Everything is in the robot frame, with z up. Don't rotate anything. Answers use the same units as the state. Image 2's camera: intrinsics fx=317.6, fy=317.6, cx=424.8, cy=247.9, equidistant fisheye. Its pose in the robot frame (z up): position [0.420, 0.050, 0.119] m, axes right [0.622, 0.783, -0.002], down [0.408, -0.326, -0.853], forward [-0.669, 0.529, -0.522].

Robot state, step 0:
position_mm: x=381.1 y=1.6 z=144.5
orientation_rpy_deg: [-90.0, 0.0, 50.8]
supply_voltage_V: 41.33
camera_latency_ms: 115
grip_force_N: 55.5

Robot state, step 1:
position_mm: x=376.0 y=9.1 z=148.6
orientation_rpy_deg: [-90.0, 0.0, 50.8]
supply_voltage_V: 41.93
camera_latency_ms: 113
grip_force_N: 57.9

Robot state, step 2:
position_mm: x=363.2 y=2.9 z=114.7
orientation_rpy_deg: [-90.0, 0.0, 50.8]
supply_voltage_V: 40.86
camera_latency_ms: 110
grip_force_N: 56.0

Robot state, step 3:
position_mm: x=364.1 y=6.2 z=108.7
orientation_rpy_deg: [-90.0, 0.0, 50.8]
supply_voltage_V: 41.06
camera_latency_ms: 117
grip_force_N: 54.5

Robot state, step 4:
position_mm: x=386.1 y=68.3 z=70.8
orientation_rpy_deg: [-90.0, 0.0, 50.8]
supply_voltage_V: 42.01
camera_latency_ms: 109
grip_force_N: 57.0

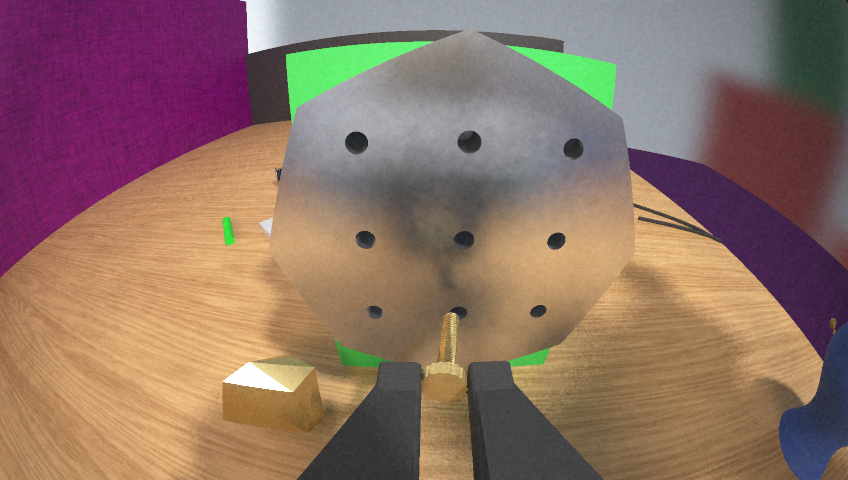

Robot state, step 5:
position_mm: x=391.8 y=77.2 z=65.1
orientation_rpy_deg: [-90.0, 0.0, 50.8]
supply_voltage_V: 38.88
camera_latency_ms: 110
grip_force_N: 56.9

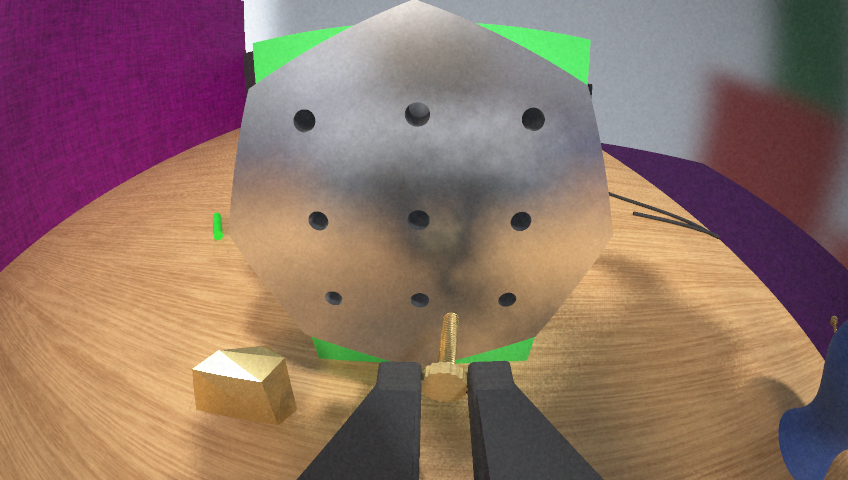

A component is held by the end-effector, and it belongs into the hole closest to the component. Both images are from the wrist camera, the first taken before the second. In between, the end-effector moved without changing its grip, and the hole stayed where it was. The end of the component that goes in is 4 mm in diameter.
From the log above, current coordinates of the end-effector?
x=391.8 y=77.2 z=65.1
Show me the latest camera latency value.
110 ms
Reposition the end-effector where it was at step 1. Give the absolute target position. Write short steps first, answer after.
Now at x=391.8 y=77.2 z=65.1
Move by x=-15.8 y=-68.1 z=83.5
x: 391.8 - 15.8 = 376.0
y: 77.2 - 68.1 = 9.1
z: 65.1 + 83.5 = 148.6
So: x=376.0 y=9.1 z=148.6
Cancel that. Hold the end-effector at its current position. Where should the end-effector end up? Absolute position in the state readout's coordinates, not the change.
x=391.8 y=77.2 z=65.1
